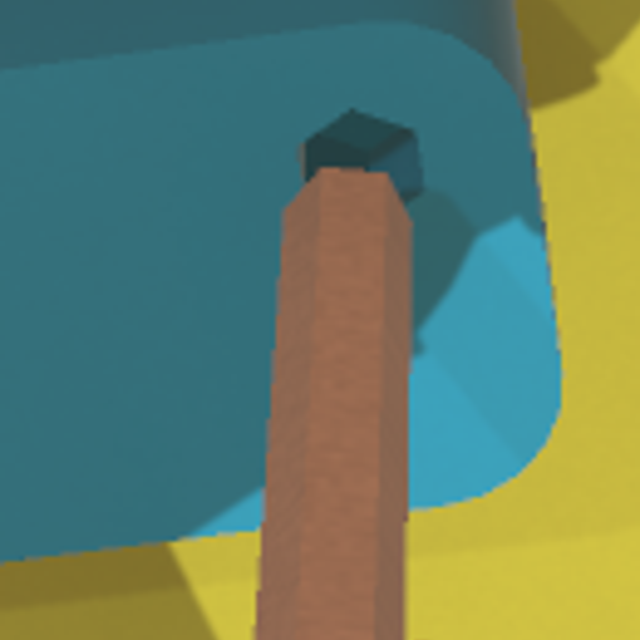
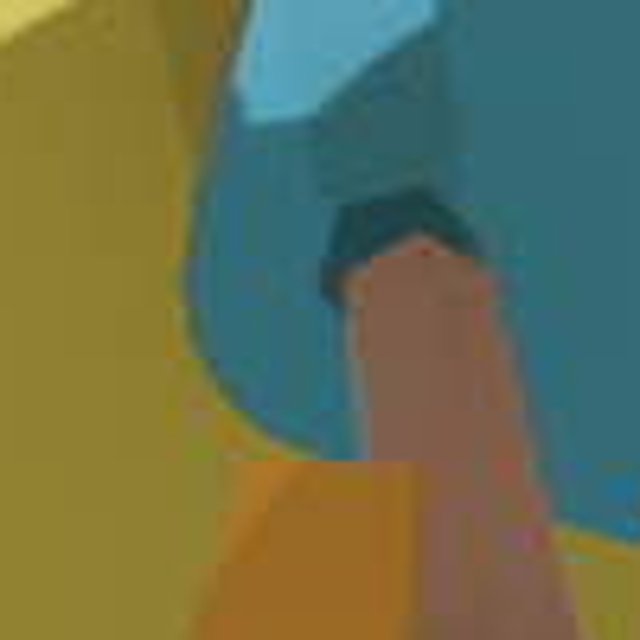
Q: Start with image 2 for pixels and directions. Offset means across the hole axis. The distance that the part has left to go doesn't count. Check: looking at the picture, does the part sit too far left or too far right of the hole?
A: Too far right
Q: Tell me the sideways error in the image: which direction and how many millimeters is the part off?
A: Right, 0.6 mm
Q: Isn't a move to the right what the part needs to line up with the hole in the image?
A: No
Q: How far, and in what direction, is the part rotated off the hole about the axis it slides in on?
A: 15 degrees counterclockwise
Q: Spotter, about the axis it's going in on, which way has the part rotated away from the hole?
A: Counterclockwise
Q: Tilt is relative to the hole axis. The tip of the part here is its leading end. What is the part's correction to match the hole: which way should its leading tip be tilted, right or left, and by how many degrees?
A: Right, 3 degrees
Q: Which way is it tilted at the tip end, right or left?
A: left
